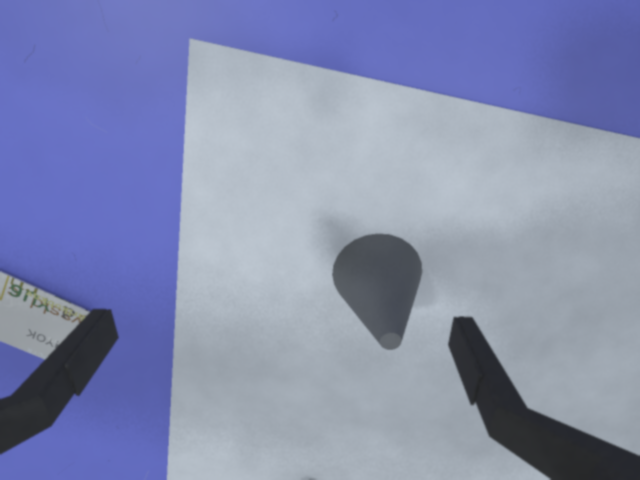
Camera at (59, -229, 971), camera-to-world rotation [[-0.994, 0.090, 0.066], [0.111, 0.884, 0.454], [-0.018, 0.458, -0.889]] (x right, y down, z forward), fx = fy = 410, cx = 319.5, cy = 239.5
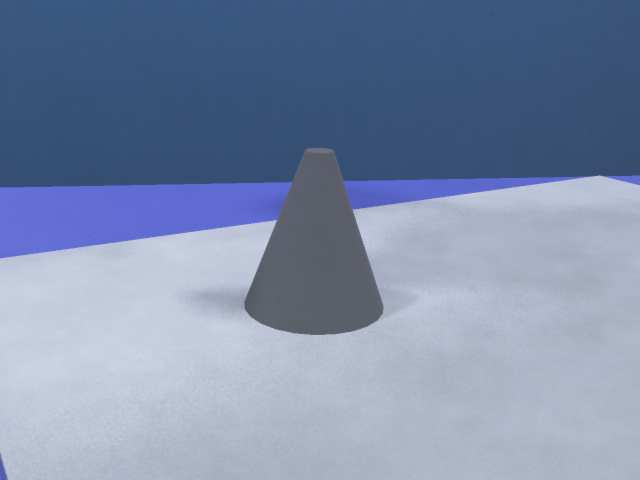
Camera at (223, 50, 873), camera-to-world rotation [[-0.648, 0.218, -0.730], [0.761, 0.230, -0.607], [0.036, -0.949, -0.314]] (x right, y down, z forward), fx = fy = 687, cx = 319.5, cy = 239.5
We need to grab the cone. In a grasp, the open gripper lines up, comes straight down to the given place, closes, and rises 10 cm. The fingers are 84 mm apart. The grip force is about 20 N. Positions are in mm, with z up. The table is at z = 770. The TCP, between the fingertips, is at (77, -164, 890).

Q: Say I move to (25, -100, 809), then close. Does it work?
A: Yes

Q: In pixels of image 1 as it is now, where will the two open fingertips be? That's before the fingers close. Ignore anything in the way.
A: (337, 313) and (509, 316)
